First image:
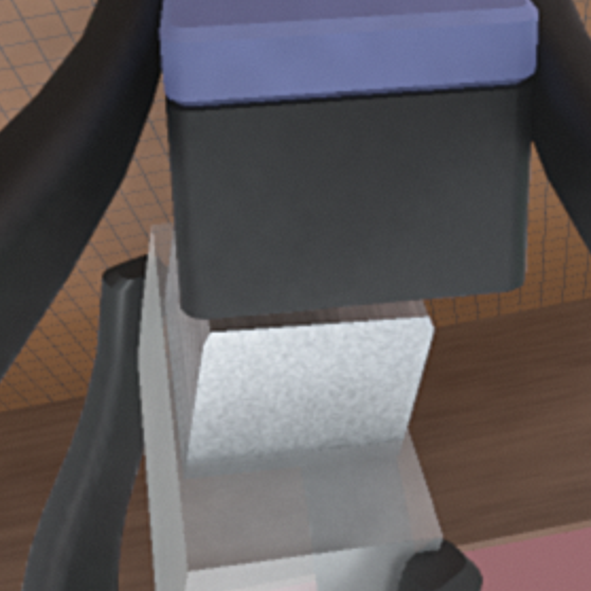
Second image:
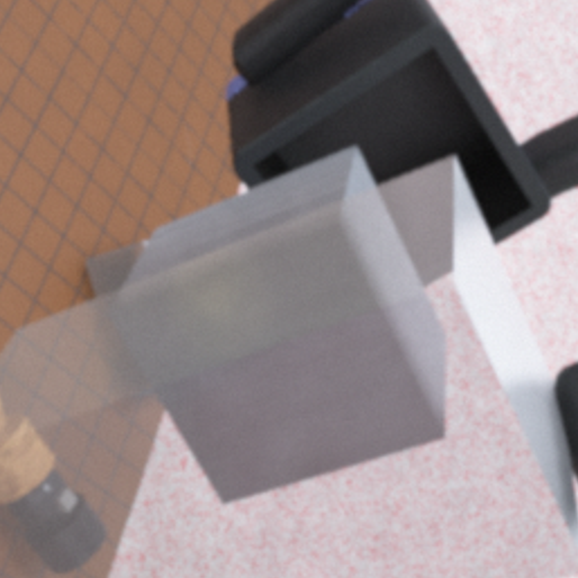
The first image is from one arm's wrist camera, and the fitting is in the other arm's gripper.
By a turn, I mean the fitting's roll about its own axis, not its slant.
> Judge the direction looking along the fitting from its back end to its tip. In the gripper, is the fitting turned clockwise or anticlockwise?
anticlockwise
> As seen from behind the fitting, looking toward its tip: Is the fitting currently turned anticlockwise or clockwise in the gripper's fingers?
anticlockwise
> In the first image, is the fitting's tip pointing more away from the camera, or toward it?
toward
